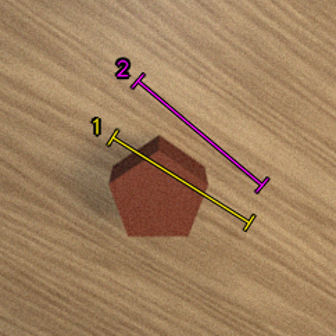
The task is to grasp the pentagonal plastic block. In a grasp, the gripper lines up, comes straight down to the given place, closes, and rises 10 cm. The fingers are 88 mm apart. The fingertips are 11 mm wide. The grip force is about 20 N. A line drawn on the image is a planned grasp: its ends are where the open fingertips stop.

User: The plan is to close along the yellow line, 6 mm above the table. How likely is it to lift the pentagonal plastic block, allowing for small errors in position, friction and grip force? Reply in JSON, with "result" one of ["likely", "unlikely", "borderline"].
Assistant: {"result": "likely"}
